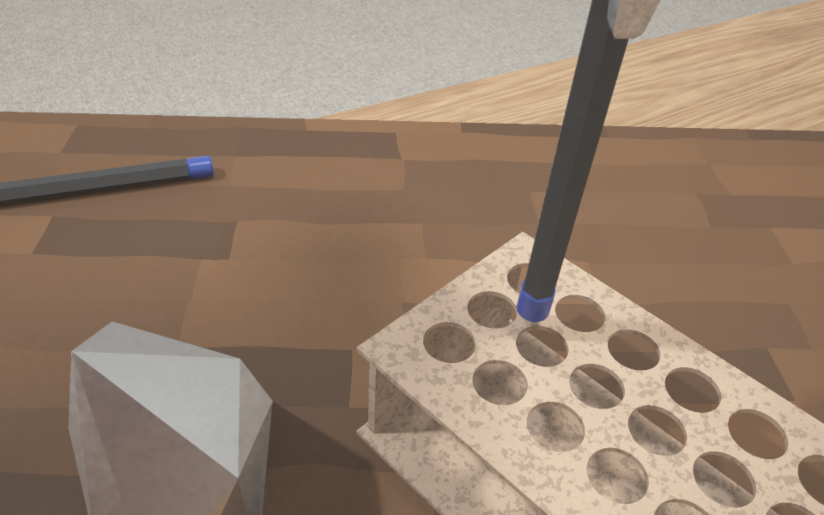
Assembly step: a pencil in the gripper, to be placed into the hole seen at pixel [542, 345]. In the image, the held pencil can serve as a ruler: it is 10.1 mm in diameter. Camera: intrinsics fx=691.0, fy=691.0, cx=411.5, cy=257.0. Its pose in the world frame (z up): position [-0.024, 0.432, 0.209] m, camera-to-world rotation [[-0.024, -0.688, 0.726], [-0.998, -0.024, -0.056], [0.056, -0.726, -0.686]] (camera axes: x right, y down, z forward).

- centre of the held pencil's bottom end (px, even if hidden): (532, 310)
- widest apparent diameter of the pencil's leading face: 27 px
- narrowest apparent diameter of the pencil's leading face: 21 px
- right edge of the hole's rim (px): (568, 353)
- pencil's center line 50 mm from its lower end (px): (564, 190)
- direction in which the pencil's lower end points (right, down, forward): [-0.03, 0.66, 0.75]
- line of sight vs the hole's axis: 42°
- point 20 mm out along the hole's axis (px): (555, 301)
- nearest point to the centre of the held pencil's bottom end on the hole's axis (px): (546, 329)
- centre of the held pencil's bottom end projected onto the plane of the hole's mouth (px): (528, 326)

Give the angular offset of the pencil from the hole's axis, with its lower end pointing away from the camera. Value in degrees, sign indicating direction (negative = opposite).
5

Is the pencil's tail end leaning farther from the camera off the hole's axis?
no

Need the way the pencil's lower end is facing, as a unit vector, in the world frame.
[0.09, -0.03, -1.00]

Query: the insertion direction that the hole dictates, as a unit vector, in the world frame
[0.00, 0.00, -1.00]

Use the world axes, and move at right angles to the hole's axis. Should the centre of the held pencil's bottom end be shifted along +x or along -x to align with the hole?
-x

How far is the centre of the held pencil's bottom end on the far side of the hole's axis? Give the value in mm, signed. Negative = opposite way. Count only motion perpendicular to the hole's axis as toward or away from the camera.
5.9

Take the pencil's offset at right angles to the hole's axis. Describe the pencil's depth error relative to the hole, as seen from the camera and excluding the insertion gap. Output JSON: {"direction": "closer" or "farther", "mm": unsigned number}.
{"direction": "farther", "mm": 5.9}

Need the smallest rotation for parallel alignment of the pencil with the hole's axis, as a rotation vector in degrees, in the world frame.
[2, 5, 0]
